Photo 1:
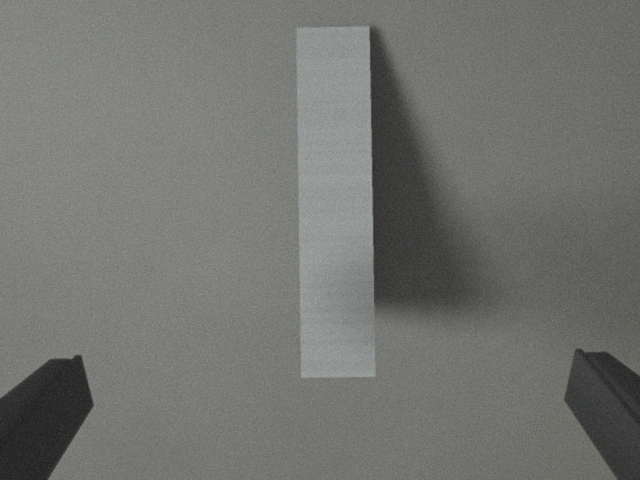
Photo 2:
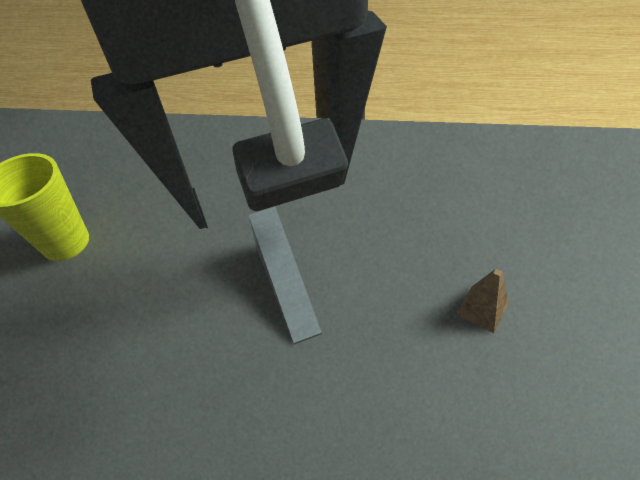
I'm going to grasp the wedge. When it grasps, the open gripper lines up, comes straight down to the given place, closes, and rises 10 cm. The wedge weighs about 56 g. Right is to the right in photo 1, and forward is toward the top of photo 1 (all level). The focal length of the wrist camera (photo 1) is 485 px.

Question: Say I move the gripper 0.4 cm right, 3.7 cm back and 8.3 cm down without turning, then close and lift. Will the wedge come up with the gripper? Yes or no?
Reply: Yes

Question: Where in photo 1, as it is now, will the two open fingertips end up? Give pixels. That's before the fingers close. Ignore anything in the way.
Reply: (210, 319) and (461, 316)

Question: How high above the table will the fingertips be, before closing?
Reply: 1.0 cm
